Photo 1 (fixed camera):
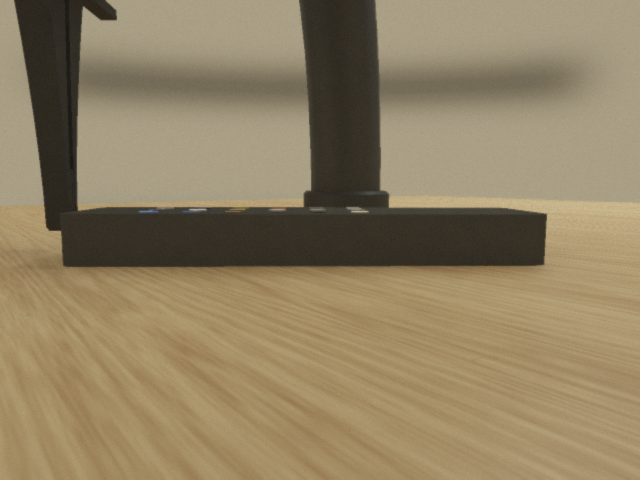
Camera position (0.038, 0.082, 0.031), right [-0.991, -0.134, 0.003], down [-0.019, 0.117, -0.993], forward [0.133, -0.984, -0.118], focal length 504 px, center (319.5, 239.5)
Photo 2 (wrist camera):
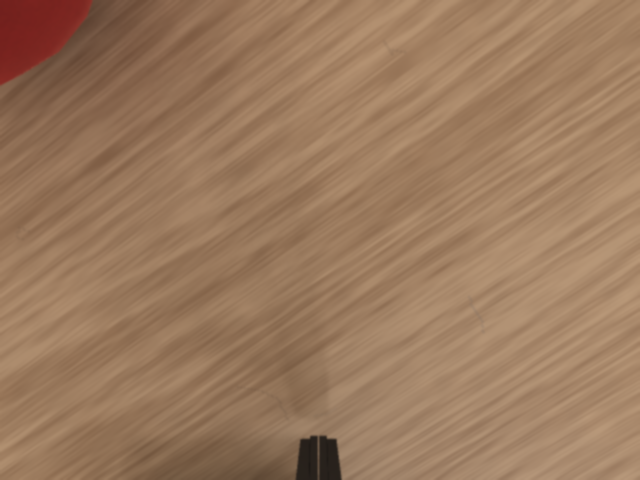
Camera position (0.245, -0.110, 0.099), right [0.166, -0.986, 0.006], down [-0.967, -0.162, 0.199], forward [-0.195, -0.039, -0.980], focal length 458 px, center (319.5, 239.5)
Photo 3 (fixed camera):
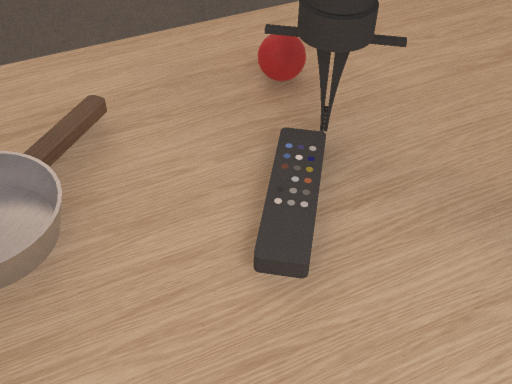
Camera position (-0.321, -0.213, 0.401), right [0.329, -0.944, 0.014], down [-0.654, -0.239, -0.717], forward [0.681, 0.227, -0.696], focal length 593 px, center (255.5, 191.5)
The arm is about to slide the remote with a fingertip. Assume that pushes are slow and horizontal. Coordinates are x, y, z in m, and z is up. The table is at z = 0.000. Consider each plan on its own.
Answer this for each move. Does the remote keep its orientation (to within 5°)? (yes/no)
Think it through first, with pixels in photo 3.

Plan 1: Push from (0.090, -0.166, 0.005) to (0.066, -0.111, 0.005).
Center of mass: (293, 195)
Path: (344, 197) to (282, 199)
The line of the push goes through the center of mass.
That leaves almost no lever to turn it.
Answer: yes

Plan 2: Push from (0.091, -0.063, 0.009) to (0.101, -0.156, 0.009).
Center of mass: (293, 195)
Path: (244, 168) to (338, 183)
Looking along the push, its line passes 0.026 m left of the center of mass.
Pushing on the left turns it clockwise.
Answer: no

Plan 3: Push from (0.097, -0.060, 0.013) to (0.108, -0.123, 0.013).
Center of mass: (293, 195)
Path: (243, 160) to (307, 168)
Looking along the push, its line passes 0.036 m left of the center of mass.
Pushing on the left turns it clockwise.
Answer: no

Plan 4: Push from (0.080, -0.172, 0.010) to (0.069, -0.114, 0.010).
Center of mass: (293, 195)
Path: (349, 201) to (286, 193)
The line of the push goes through the center of mass.
That leaves almost no lever to turn it.
Answer: yes

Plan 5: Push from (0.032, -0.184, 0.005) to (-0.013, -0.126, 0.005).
Center of mass: (293, 195)
Path: (349, 244) to (272, 264)
Looking along the push, its line passes 0.069 m left of the center of mass.
Pushing on the left turns it clockwise.
Answer: no
